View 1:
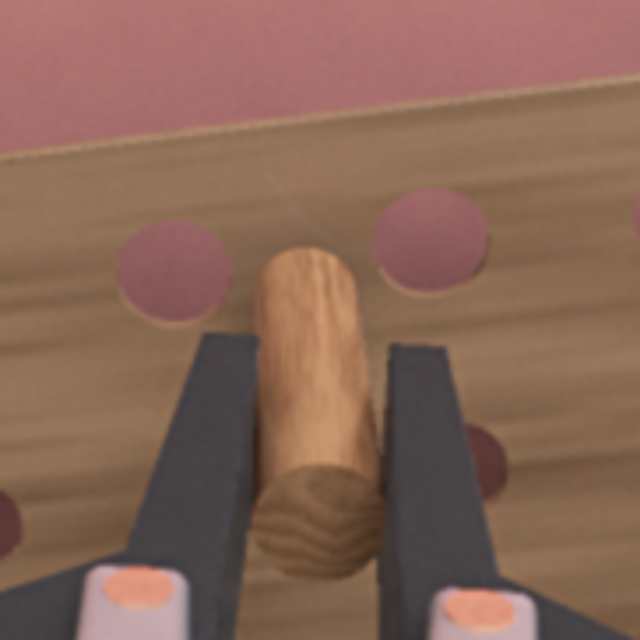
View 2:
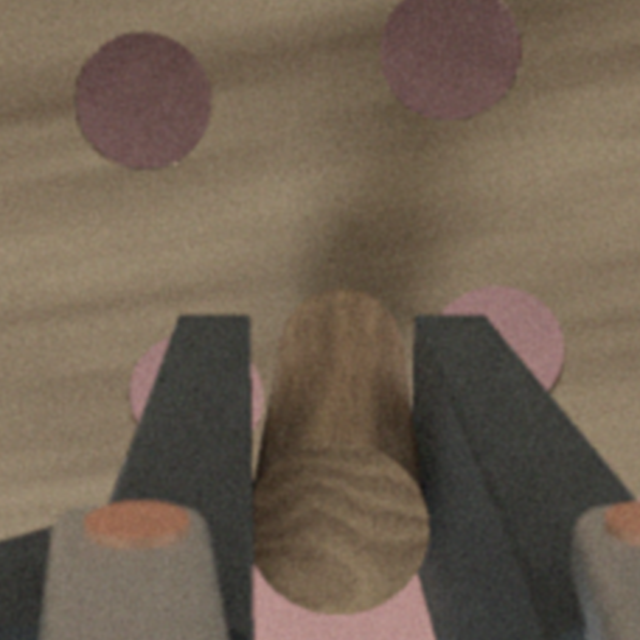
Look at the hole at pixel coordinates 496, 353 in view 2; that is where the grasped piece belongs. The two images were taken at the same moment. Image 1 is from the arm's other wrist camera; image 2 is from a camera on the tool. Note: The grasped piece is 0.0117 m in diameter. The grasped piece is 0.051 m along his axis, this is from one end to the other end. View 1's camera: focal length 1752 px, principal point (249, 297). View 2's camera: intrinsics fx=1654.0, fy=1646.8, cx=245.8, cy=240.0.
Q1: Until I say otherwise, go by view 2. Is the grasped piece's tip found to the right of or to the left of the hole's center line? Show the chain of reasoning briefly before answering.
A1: Tip at (341, 349), hole at (496, 353)
Gap along the axis ≈ 3.0 mm
Pushed straight in, it lands at (341, 342)
Its miss has a component of 155.0 px to the left
Scale that way ≈ 10.48 px/mm
Offset = 155.0 / 10.48 = 14.8 mm
So: left
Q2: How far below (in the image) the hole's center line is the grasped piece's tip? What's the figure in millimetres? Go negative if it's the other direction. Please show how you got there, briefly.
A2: Tip at (341, 349), hole at (496, 353)
Gap along the axis ≈ 3.0 mm
Pushed straight in, it lands at (341, 342)
Its miss has a component of 9.3 px toward the top of the picture
Scale that way ≈ 10.15 px/mm
Offset = 9.3 / 10.15 = 0.9 mm
So: -0.9
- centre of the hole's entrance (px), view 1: (173, 274)
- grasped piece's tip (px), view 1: (304, 296)
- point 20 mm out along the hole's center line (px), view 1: (165, 345)
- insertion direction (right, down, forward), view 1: [0.00, -0.38, 0.93]
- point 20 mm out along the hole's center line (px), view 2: (517, 407)
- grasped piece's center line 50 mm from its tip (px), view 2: (337, 522)
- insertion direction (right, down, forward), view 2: [0.06, -0.16, 0.99]
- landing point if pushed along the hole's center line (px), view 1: (303, 286)
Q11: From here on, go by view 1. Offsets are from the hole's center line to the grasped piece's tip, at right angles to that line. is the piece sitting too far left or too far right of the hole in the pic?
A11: too far right
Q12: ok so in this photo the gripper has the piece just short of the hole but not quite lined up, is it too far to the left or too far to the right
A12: too far to the right
